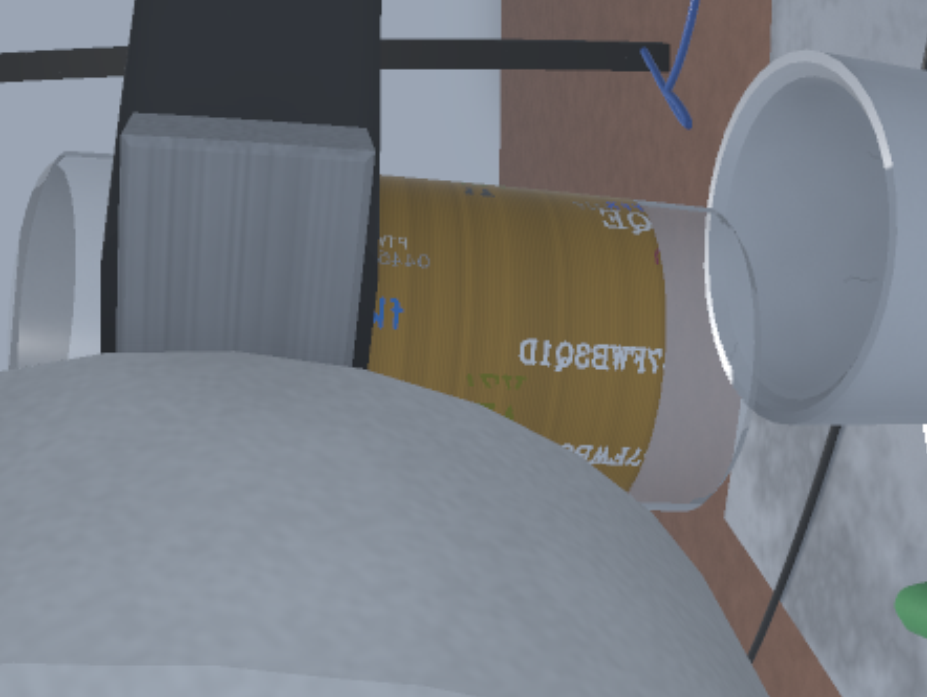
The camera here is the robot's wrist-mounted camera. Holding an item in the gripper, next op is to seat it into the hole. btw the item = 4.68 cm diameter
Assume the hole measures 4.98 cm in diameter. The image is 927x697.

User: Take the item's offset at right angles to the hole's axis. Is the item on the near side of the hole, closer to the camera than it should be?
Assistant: No

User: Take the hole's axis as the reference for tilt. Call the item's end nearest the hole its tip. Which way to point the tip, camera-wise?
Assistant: Away from the camera.

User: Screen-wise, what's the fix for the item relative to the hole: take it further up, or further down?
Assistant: Take it further up on the screen.

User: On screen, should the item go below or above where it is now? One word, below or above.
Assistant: above

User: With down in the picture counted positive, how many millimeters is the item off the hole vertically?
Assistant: 19.6 mm

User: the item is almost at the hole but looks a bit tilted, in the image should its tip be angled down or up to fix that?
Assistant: its tip should be angled up.

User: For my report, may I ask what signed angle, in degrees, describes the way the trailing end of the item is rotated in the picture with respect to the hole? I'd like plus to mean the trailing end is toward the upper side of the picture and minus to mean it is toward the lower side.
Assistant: +2°

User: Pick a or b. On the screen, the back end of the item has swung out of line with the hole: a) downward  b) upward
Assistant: b
